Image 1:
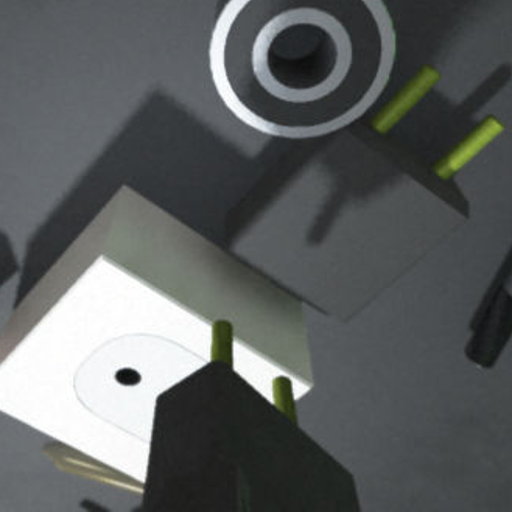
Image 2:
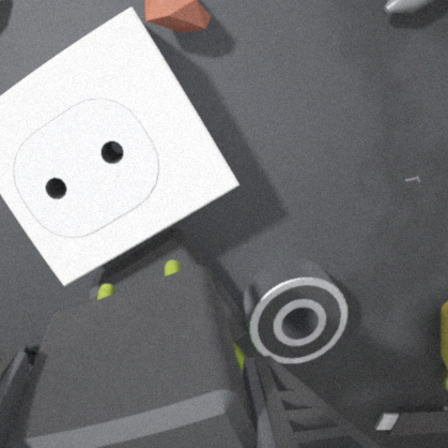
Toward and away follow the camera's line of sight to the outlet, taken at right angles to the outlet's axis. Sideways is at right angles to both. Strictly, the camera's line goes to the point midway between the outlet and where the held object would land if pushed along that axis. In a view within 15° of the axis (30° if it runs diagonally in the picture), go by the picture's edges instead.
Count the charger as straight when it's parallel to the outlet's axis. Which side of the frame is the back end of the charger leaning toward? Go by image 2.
Right

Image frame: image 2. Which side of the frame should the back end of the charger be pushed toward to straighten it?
Left

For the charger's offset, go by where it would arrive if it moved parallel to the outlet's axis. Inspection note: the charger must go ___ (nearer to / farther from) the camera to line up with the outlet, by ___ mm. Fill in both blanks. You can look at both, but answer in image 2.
Nearer to, 17.0 mm

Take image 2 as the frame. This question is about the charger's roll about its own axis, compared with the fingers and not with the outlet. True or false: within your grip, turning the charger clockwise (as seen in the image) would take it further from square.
False

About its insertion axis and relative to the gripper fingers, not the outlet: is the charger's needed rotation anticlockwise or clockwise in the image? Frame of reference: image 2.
clockwise

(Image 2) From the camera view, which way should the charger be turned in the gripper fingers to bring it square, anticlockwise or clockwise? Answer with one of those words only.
clockwise

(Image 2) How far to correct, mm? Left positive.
26.5 mm

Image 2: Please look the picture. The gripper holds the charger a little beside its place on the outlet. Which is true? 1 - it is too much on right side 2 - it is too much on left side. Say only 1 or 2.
1

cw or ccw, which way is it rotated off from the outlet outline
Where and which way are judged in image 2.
cw
